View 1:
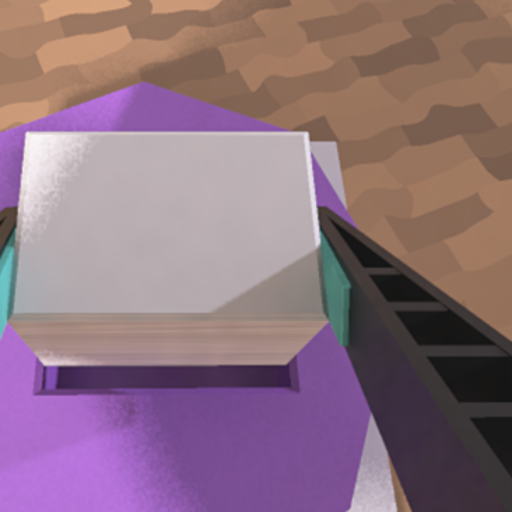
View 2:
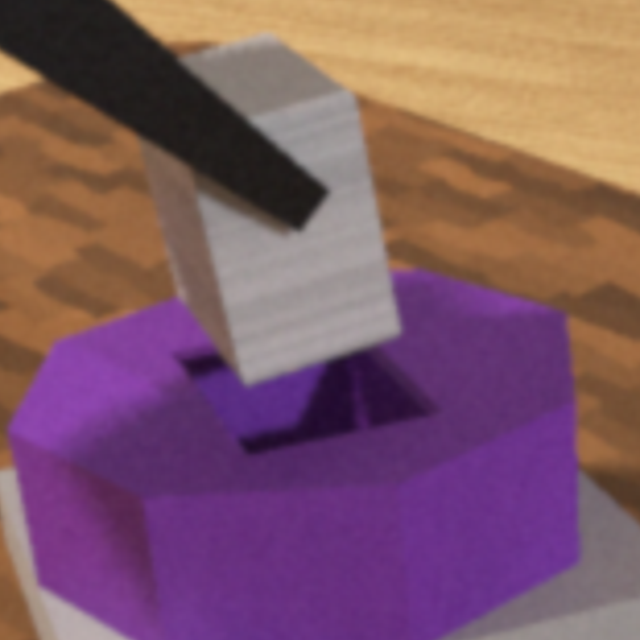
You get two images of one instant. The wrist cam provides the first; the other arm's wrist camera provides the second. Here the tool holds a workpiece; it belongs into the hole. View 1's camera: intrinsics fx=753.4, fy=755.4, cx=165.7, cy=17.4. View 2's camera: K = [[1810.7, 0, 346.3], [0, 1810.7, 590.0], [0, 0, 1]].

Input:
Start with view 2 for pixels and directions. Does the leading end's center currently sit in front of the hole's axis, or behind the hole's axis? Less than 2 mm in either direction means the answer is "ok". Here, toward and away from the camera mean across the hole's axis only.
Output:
ok
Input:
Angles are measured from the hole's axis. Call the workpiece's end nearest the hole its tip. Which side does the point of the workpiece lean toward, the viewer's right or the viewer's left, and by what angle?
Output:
The viewer's right, 6°
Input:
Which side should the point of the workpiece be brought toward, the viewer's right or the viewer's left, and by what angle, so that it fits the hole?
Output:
The viewer's left, 6°
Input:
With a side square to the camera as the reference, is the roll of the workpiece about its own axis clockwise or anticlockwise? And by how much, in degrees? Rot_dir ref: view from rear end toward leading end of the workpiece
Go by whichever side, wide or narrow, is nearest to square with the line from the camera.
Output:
Anticlockwise, 12°
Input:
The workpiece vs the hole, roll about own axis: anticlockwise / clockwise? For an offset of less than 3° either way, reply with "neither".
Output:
neither
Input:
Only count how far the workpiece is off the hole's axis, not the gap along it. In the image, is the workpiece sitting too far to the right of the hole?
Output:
No
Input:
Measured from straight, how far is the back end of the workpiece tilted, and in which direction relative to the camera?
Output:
3°, toward the camera
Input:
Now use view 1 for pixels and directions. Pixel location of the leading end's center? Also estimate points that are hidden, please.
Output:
[165, 287]
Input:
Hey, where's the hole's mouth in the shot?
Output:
[165, 301]
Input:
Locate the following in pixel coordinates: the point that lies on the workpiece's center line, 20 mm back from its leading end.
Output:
[166, 255]
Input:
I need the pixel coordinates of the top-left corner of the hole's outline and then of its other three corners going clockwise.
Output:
[55, 227], [276, 225], [292, 385], [40, 387]
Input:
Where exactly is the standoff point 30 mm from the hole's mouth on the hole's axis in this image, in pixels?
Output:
[162, 234]
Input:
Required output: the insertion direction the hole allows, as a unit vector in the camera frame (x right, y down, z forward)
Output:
[0.02, 0.63, 0.78]
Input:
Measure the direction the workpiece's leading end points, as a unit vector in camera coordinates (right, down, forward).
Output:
[-0.01, 0.53, 0.85]
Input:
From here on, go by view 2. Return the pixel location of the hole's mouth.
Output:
[299, 380]
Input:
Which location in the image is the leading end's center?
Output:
[285, 318]
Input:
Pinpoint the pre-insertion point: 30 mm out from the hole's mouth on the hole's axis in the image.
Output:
[279, 196]
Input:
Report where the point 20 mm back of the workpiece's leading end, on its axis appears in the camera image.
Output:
[257, 197]
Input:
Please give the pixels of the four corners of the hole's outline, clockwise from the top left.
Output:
[179, 353], [342, 319], [433, 411], [249, 451]
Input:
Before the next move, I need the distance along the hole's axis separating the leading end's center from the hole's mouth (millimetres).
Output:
11 mm
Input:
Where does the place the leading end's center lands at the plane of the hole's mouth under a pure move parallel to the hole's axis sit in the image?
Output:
[292, 382]
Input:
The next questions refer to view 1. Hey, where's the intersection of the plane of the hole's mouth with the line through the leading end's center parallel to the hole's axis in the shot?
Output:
[166, 308]
